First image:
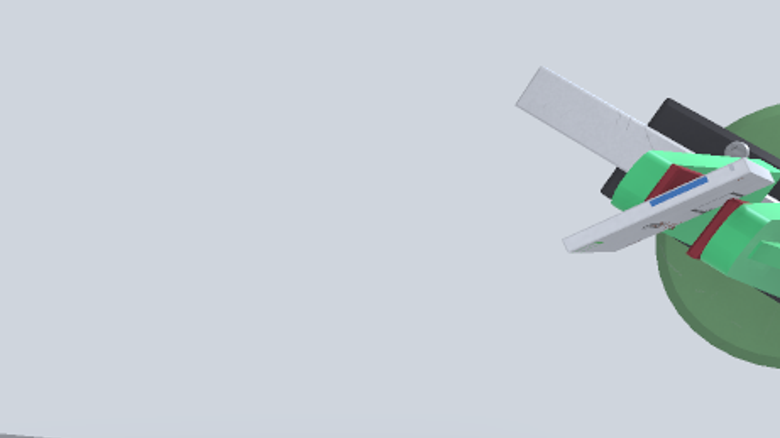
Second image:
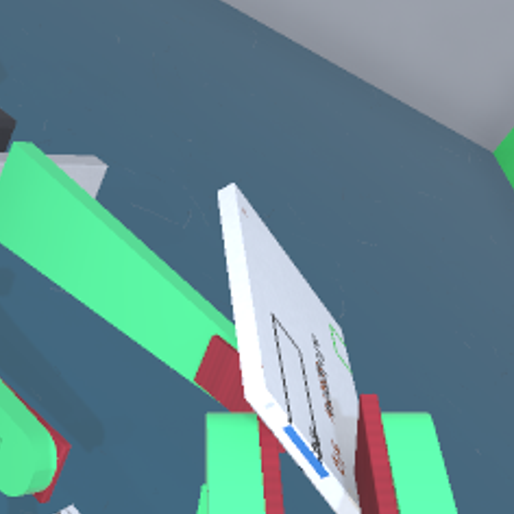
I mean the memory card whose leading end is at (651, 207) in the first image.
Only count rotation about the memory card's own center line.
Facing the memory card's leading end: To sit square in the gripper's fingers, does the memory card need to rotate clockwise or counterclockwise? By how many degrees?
32 degrees counterclockwise
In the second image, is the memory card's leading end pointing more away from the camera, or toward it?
Away
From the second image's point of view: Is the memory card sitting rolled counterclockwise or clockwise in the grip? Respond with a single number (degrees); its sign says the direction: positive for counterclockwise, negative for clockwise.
32
